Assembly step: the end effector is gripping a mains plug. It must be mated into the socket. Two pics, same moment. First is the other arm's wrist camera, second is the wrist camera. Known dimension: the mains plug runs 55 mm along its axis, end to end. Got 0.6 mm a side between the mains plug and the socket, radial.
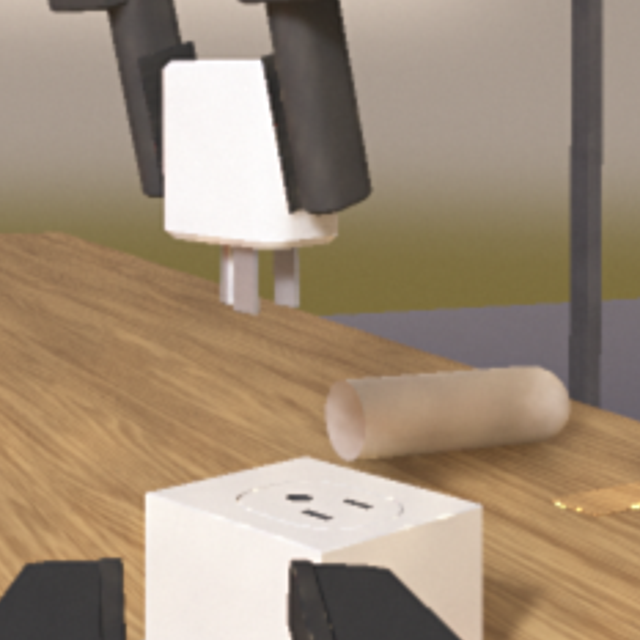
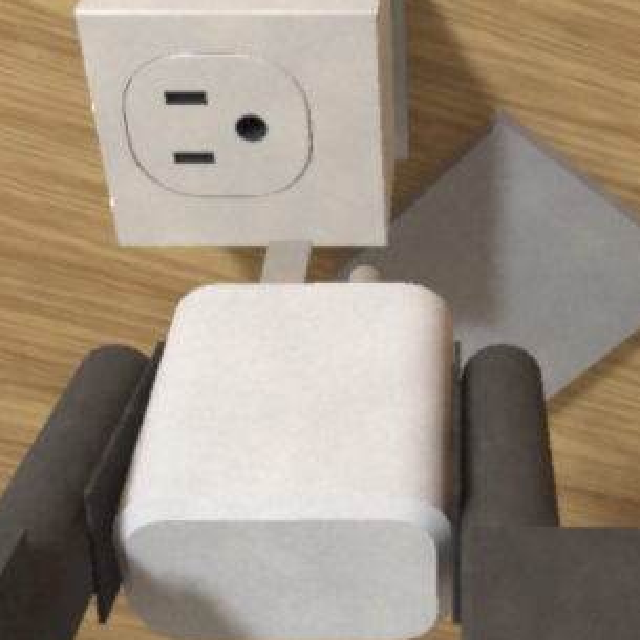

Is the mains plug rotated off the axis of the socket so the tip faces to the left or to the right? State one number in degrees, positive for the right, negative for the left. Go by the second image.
-0.1

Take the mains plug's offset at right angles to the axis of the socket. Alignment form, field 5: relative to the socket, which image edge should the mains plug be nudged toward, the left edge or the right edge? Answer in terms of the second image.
Left edge

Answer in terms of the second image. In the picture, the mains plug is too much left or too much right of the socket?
Too much right
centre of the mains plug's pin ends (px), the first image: (250, 306)
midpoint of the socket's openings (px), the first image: (319, 503)
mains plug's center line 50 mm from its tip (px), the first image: (248, 84)
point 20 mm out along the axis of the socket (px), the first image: (320, 409)
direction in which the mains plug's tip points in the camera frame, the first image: [0.01, 1.00, 0.01]
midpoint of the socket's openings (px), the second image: (218, 128)
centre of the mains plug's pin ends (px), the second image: (327, 276)
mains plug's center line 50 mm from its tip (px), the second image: (290, 543)
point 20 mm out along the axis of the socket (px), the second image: (198, 194)
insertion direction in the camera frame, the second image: [0.00, -0.53, 0.85]
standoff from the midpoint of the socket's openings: 39 mm
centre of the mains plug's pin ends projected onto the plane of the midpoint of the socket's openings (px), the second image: (347, 136)
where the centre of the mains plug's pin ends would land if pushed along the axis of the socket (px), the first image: (249, 479)
